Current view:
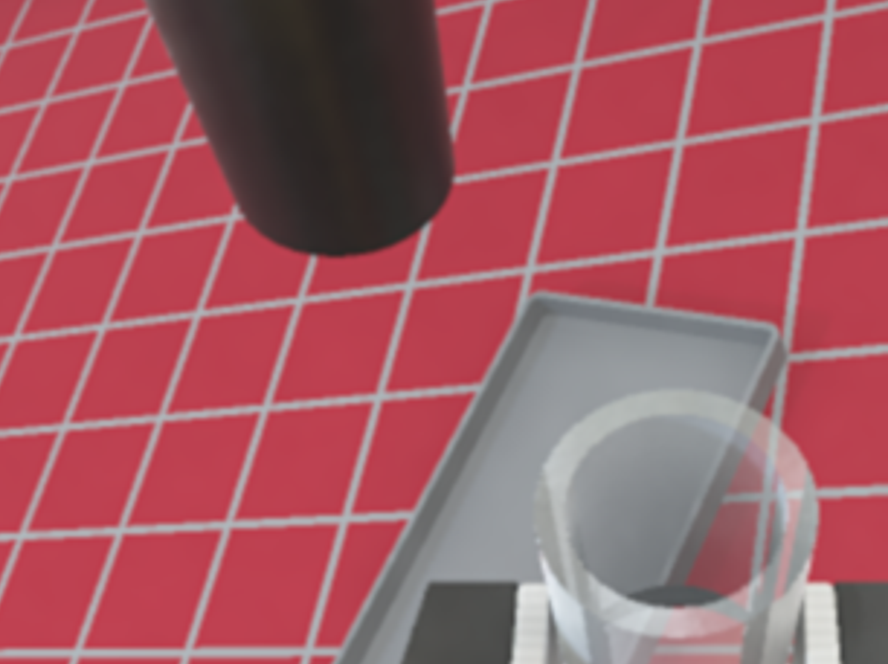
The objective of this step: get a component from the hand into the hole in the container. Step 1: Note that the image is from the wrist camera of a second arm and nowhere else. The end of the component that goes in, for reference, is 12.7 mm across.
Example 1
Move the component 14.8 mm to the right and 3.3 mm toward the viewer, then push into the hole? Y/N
No. Tilt the component's rear end 2° to the left, pivoting on its tip. Then make that move, and guide it straight in.

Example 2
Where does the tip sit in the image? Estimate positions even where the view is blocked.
(343, 169)

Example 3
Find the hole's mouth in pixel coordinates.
(676, 508)

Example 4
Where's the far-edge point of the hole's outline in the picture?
(656, 415)

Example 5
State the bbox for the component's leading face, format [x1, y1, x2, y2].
[230, 88, 455, 257]

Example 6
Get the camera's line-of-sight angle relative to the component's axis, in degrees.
46

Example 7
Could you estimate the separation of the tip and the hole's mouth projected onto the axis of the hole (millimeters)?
29.3

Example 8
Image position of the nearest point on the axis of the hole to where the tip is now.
(676, 179)

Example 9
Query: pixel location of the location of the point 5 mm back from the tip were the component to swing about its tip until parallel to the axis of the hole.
(312, 77)
